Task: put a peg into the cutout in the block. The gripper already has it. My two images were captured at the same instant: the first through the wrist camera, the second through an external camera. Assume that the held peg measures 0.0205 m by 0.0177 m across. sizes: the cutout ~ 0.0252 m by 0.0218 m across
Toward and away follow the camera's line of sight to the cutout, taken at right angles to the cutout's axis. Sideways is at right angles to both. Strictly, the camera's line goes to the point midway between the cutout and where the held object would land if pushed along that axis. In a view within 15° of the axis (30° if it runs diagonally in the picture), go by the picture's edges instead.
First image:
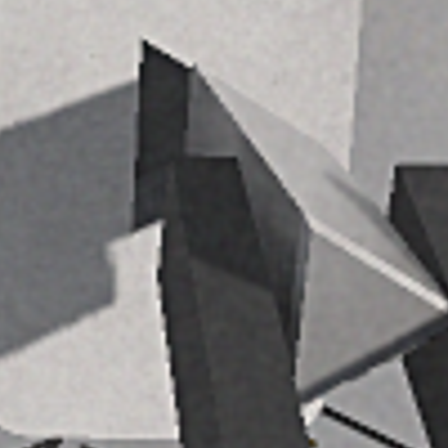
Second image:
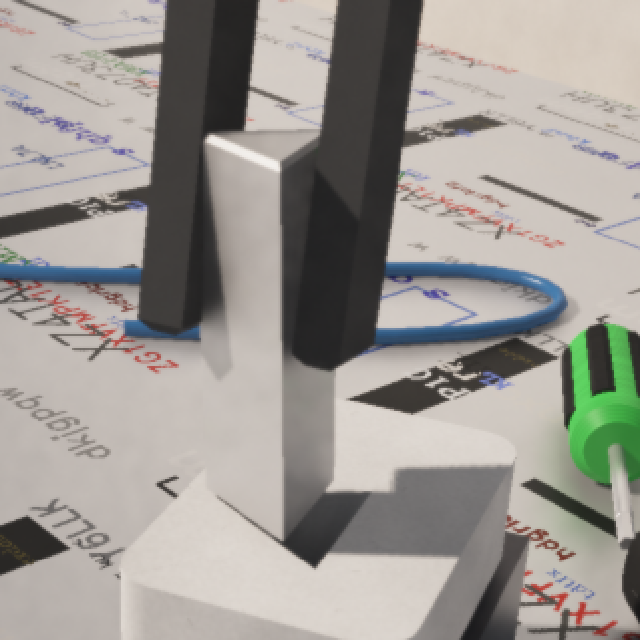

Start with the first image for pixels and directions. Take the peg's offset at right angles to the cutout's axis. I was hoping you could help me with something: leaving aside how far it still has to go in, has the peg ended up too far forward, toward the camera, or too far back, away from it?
back

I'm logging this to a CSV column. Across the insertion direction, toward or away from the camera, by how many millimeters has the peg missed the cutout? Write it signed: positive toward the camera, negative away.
-2.3

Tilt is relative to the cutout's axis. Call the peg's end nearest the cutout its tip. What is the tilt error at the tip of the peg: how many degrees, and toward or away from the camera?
2° toward the camera

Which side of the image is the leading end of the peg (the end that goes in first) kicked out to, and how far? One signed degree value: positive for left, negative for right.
3°

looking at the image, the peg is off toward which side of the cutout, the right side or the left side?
the right side

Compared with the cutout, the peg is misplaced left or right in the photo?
Right
